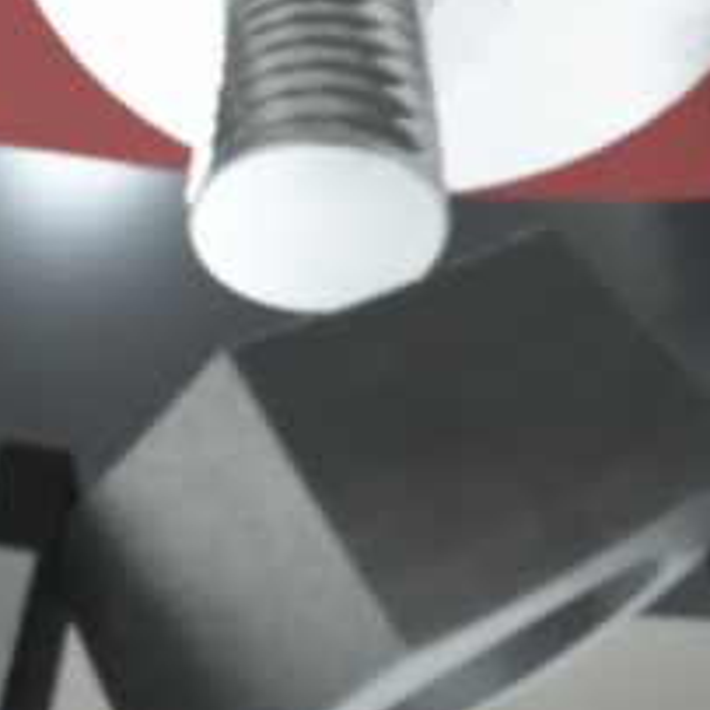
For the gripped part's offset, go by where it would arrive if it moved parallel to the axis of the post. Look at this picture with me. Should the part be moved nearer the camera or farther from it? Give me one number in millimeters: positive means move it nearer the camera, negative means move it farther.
-4.1 mm

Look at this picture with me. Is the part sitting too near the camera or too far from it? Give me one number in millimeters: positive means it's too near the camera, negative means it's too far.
+4.1 mm

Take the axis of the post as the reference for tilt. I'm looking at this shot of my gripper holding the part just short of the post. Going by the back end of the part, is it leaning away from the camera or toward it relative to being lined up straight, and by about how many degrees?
Away from the camera, 7°

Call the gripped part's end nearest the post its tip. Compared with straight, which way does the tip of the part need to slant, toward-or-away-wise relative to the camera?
Away from the camera

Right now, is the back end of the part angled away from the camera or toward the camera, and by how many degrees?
Away from the camera, 7 degrees

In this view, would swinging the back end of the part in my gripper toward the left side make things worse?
No

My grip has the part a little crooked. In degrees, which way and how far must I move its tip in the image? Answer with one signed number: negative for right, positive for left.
-29°

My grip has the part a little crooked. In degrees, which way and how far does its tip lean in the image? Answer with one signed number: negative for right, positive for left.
29°

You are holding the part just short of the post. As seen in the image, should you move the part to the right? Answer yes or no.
No

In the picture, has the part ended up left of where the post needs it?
No

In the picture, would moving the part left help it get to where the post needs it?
Yes
